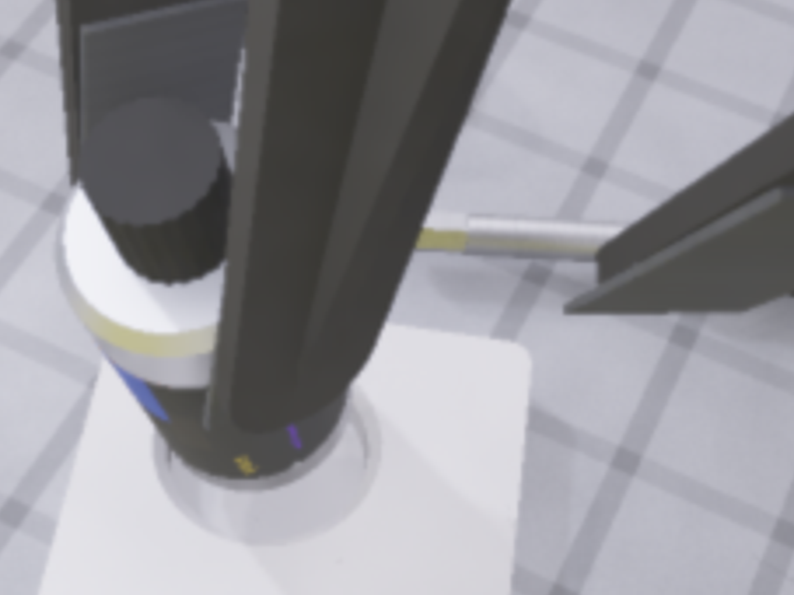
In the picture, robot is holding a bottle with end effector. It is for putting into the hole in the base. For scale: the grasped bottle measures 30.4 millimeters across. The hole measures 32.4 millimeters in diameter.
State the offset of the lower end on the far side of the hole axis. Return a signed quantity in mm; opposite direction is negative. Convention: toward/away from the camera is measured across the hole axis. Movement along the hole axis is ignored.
4
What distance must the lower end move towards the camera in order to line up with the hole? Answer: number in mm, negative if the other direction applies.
4
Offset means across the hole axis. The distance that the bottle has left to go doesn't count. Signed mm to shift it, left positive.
-1 mm
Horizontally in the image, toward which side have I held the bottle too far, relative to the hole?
The left.
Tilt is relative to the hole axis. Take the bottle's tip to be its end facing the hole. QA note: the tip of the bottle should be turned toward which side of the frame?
Left
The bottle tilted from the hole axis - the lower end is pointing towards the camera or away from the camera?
away
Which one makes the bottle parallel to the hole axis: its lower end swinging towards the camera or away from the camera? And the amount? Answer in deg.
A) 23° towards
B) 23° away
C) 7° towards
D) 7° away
C
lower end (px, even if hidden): (257, 404)
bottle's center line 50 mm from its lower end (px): (178, 225)
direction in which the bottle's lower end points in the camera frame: [0.13, 0.26, 0.96]
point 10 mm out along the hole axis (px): (266, 408)
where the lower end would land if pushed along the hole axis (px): (257, 417)
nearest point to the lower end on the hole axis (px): (267, 428)
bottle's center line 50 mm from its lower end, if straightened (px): (248, 174)
